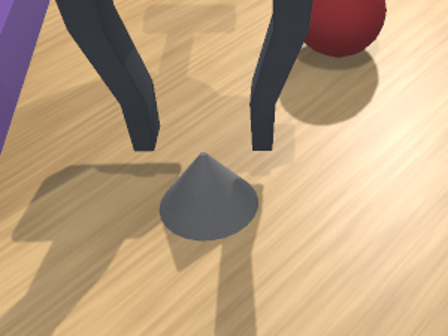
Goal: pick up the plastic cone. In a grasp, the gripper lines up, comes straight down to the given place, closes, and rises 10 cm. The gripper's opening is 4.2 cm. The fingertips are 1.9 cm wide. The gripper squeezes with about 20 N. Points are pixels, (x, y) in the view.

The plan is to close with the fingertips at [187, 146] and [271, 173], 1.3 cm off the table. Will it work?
No.
